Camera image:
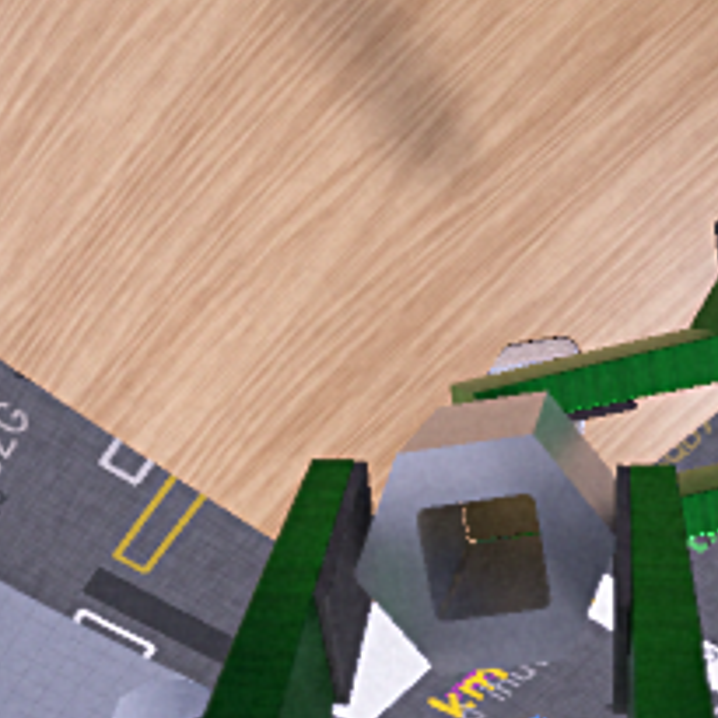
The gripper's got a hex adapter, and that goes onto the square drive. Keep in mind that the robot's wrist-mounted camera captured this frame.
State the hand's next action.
It's lined up and straight, so guide it straight on.
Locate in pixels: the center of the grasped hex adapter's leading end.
(507,491)
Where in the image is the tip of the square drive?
(507,490)
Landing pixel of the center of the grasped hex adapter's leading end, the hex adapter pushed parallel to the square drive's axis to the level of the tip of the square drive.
(507,490)
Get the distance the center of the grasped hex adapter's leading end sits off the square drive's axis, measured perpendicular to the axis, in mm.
0.1 mm
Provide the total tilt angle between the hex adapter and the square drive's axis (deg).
1 deg
